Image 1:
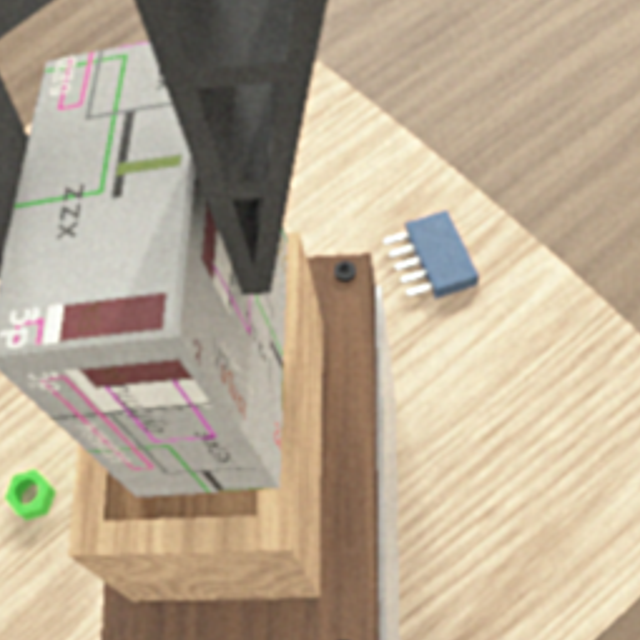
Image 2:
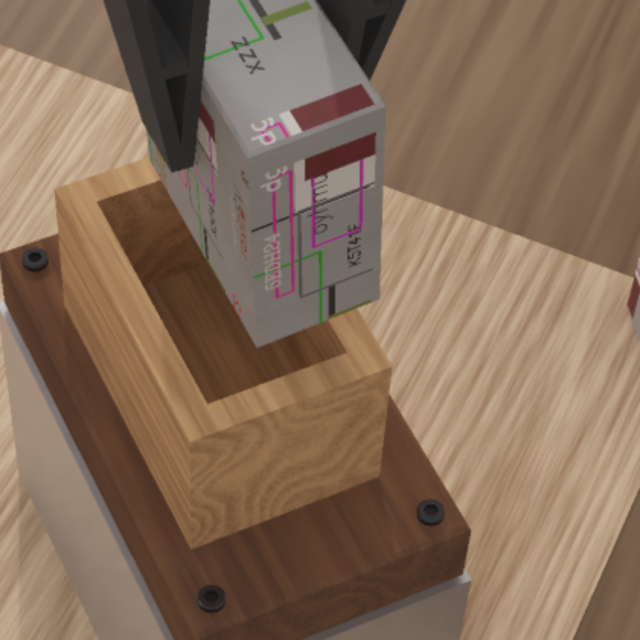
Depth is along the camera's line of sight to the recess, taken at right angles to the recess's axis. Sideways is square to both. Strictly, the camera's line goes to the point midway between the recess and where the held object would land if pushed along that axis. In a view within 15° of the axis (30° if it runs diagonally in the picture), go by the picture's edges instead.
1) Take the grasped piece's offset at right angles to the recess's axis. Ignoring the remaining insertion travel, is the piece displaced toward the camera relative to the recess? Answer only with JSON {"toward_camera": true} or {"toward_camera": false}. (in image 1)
{"toward_camera": true}

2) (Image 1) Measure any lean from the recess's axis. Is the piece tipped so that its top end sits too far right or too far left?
left

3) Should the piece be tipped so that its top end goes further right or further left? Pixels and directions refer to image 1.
right

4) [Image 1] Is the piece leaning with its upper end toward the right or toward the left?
Its upper end is leaning toward the left.

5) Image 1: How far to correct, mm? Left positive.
5.9 mm
